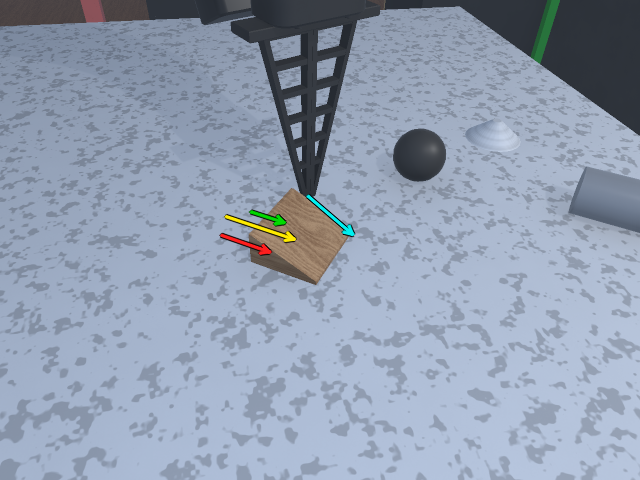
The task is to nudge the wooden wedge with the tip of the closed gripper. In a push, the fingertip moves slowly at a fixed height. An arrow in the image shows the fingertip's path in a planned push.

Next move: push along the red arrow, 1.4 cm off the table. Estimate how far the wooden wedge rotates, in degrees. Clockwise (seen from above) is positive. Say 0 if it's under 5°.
-24

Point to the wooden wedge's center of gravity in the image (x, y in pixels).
(294, 235)
